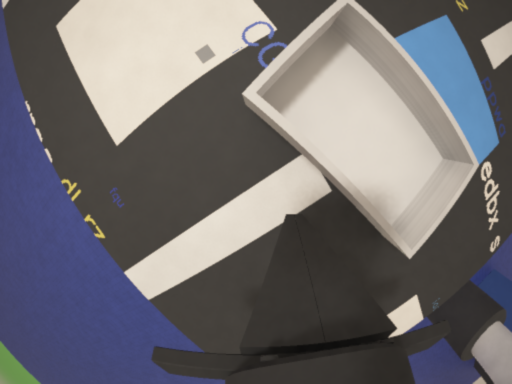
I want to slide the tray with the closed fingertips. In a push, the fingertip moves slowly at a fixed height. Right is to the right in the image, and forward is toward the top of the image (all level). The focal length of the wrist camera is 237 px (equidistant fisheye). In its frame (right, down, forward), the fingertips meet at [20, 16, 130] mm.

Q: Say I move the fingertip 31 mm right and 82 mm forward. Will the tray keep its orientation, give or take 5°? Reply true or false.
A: false

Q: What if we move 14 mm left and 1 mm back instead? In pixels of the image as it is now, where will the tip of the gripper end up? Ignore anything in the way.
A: [267, 222]

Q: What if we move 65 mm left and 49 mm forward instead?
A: [172, 133]
